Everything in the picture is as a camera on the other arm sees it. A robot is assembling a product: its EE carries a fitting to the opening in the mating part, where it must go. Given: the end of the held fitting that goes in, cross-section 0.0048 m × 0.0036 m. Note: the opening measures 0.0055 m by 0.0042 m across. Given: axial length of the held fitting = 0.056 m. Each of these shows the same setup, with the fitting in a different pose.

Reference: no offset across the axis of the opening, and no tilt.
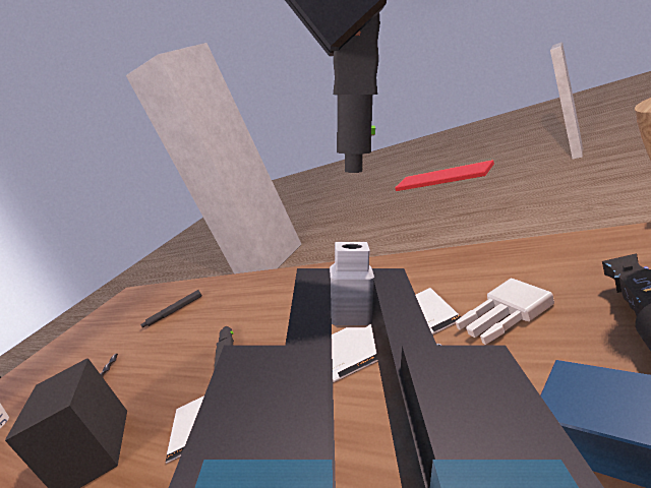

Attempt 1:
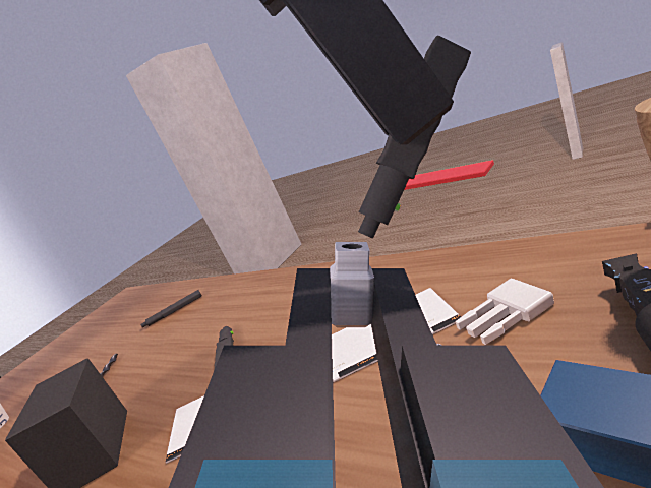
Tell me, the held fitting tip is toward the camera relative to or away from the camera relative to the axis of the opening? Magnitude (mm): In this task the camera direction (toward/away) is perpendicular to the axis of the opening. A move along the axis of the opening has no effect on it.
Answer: away, 0.5 mm

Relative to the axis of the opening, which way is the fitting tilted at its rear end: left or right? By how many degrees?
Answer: right, 23 degrees

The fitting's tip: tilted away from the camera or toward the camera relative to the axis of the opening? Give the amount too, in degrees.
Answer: toward, 14 degrees
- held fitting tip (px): (365, 235)
